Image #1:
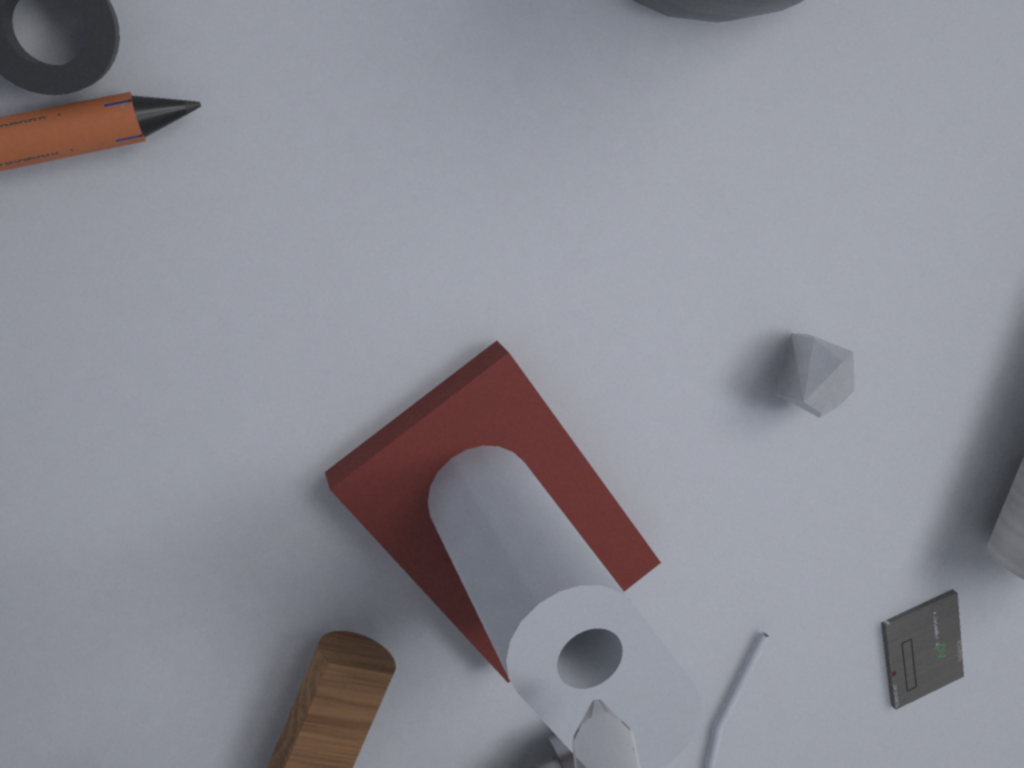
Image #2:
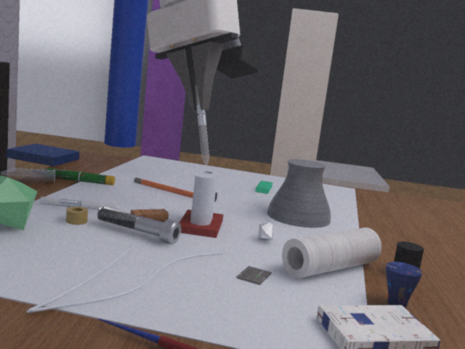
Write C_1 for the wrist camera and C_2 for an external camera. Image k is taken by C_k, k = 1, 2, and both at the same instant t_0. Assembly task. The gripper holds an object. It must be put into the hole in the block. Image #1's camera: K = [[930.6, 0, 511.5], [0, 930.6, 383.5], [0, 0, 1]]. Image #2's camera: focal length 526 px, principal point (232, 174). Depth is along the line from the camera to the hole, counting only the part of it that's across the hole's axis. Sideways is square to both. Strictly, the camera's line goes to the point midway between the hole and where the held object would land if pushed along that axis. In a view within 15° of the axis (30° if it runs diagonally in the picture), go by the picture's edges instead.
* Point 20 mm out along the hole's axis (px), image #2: (209, 155)
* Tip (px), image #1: (597, 705)
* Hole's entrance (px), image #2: (208, 172)
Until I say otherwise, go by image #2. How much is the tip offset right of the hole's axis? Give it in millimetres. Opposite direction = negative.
-2.9
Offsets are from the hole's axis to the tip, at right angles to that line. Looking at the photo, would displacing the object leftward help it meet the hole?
No
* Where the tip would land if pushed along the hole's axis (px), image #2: (205, 172)
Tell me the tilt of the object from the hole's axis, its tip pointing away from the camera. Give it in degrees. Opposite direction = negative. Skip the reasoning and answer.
-12
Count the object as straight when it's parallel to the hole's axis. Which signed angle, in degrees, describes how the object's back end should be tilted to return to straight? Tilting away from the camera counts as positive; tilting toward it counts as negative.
-12°
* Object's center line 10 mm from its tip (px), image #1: (604, 751)
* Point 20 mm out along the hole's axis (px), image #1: (643, 742)
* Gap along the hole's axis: 8.4 mm
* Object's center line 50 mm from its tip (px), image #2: (202, 122)
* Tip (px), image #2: (206, 165)
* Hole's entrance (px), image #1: (590, 658)
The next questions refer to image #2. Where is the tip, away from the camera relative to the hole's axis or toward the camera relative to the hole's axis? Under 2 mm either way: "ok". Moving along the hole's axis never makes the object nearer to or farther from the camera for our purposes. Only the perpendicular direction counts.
ok
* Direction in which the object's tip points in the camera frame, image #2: [0.10, 1.00, 0.02]
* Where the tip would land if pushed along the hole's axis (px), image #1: (577, 672)
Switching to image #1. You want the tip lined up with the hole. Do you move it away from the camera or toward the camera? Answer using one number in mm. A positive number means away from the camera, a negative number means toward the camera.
-0.9
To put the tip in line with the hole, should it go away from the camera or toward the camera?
Toward
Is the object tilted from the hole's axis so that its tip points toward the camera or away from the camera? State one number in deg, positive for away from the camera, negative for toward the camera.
9
